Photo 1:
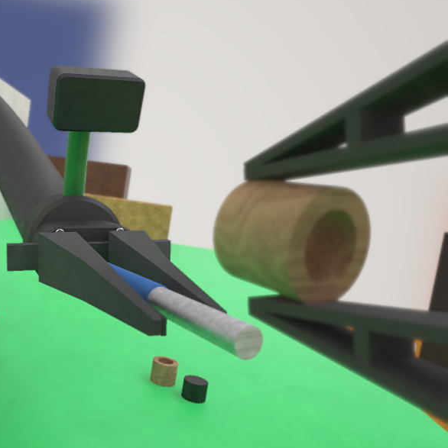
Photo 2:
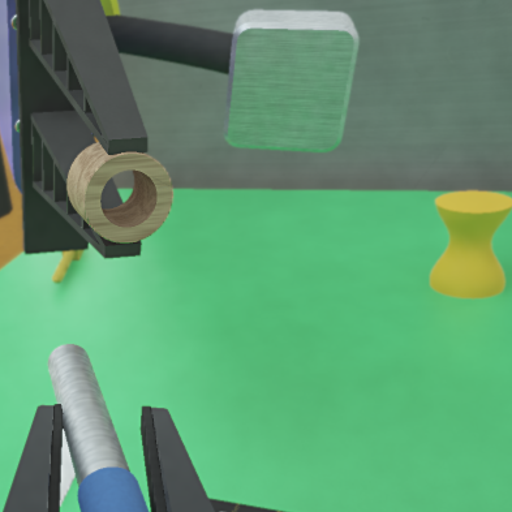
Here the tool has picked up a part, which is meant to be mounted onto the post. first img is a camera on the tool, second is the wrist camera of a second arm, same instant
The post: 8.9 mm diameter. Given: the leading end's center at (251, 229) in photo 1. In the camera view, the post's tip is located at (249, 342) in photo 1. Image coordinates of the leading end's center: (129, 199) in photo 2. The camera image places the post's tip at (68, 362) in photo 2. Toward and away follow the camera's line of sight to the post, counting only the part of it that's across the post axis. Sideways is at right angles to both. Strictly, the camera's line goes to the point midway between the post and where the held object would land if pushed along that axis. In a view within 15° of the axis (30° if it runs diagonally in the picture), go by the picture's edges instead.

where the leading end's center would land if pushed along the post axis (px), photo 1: (203, 222)
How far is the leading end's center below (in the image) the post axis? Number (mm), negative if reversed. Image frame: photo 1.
-23.9
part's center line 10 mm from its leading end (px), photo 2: (116, 189)
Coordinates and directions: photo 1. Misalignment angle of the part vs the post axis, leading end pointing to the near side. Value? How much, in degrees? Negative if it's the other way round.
5
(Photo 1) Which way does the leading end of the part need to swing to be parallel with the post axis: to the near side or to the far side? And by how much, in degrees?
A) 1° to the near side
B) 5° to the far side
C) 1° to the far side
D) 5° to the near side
B
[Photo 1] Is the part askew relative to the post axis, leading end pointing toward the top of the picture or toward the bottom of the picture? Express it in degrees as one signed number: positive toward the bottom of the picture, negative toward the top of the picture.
-2
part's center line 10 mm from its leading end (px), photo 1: (294, 239)
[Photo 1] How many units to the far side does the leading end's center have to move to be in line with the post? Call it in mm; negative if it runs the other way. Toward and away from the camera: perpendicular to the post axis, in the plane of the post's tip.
24.4
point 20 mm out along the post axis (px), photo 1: (318, 375)
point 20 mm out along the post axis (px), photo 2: (55, 321)
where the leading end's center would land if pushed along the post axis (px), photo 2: (146, 221)
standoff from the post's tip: 15.2 mm
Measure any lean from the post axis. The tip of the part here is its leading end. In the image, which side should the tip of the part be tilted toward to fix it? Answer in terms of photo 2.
Left
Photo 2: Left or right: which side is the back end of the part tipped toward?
Left
